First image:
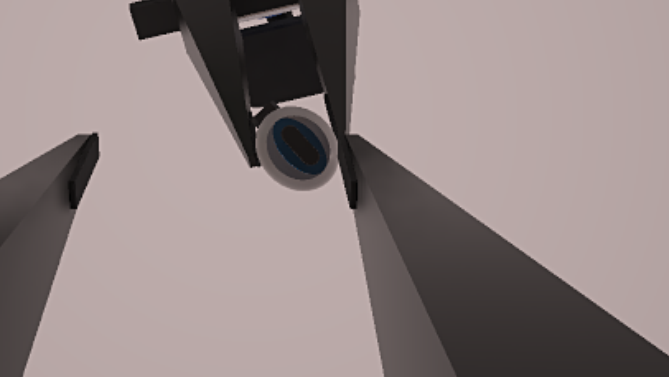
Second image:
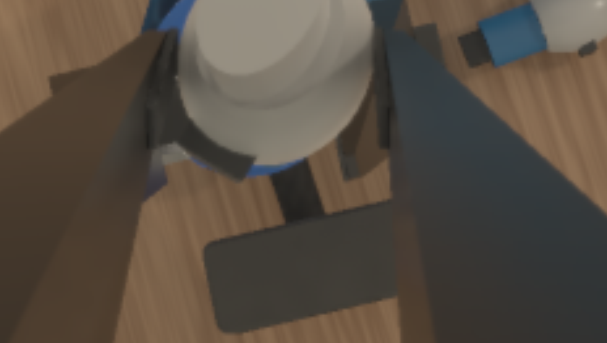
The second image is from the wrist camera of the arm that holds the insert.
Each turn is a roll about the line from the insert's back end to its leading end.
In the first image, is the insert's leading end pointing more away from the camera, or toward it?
Toward
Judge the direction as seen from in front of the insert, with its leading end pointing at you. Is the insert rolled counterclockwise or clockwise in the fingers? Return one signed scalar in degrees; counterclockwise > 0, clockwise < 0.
29.7
